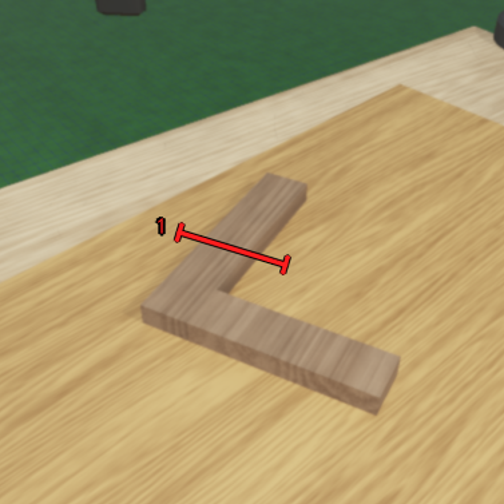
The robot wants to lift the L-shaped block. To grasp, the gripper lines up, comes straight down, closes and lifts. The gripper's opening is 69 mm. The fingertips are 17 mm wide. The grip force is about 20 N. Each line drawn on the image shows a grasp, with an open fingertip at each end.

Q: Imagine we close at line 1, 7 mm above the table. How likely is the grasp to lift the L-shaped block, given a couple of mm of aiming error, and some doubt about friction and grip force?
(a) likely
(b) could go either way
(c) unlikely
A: a
